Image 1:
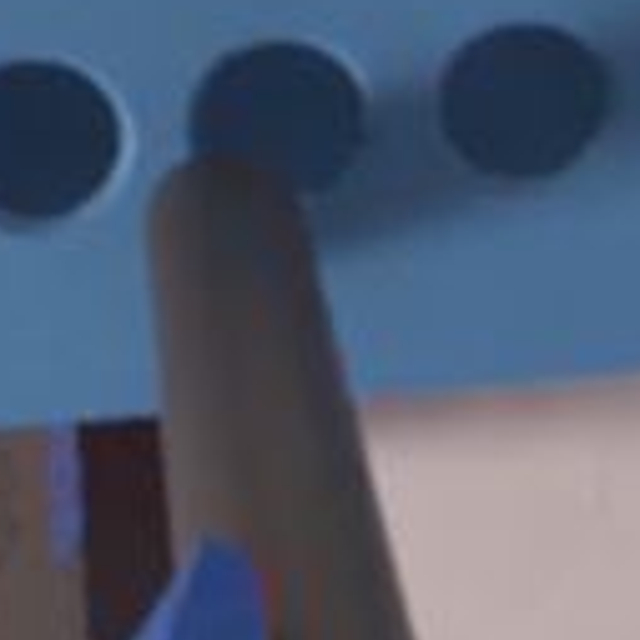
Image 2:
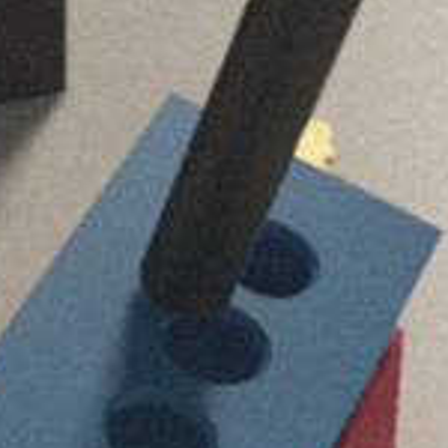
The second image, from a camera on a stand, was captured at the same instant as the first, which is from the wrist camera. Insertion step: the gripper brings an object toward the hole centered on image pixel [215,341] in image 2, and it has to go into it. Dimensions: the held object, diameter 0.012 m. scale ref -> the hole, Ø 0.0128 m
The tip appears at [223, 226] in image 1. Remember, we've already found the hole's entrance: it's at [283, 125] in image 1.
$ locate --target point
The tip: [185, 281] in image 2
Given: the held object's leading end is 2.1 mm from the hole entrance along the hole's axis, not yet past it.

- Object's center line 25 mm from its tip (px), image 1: [247, 357]
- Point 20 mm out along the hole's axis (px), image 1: [307, 217]
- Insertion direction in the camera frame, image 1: [-0.10, -0.25, 0.96]
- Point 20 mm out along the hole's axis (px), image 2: [266, 227]
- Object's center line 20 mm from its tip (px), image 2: [234, 165]
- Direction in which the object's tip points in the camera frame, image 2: [-0.33, 0.69, 0.64]
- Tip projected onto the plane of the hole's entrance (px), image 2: [181, 293]
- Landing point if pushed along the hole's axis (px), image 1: [221, 216]

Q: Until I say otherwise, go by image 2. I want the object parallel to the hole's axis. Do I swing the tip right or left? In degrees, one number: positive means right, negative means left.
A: 0

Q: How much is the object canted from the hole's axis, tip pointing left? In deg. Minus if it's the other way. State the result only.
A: 0

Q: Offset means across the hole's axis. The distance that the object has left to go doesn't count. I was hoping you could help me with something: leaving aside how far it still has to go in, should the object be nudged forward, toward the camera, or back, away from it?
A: forward

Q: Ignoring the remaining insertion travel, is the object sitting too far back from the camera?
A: Yes.

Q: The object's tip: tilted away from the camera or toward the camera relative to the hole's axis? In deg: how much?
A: 0°
